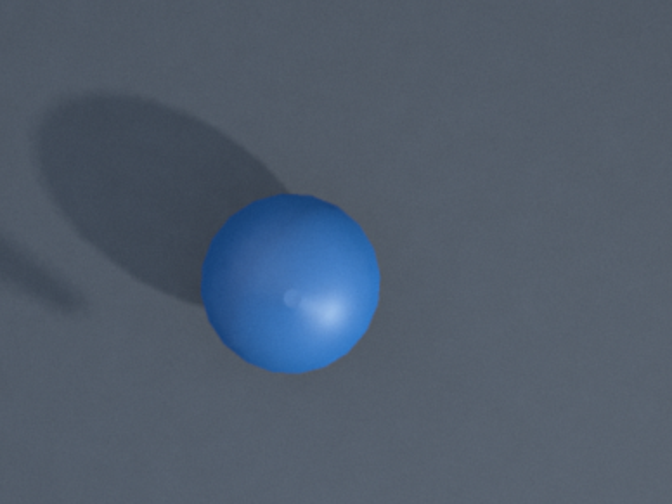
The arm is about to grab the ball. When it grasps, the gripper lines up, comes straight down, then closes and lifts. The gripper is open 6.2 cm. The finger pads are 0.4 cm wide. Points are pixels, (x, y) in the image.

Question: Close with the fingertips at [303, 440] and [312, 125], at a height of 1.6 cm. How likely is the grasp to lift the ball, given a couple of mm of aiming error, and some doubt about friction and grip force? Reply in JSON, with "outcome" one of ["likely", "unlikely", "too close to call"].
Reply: {"outcome": "likely"}
